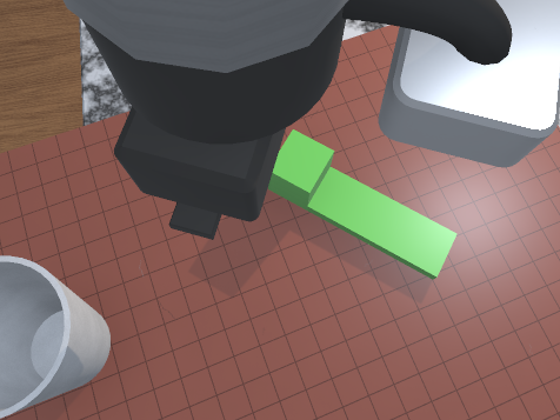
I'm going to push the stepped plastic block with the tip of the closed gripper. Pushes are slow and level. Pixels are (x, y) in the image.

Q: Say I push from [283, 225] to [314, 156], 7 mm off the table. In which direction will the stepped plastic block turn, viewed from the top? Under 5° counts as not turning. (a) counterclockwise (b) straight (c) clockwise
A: c

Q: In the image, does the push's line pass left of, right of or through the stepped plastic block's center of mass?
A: Left of it

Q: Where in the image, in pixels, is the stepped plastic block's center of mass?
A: [336, 193]

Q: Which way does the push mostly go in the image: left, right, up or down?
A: up
